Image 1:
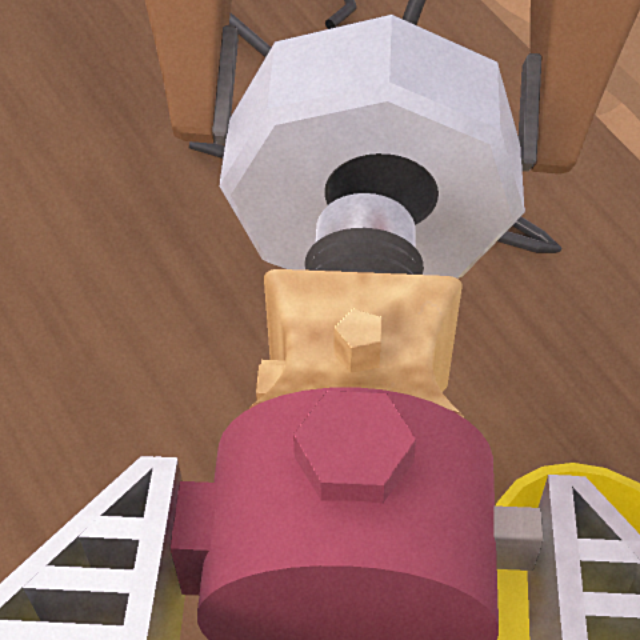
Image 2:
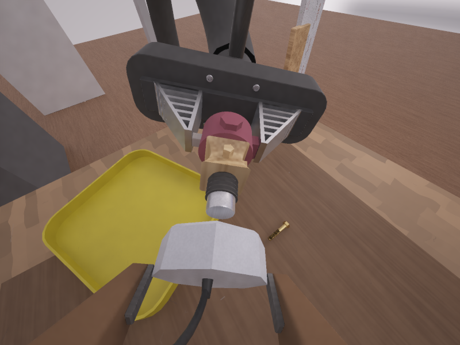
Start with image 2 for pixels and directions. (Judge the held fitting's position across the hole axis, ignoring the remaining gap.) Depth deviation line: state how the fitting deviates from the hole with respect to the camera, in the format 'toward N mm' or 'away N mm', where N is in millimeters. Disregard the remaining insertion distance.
toward 4.2 mm

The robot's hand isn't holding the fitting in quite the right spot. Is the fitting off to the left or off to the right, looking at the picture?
It's off to the right.

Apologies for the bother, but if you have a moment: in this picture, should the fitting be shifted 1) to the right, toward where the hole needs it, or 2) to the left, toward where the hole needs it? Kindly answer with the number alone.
2
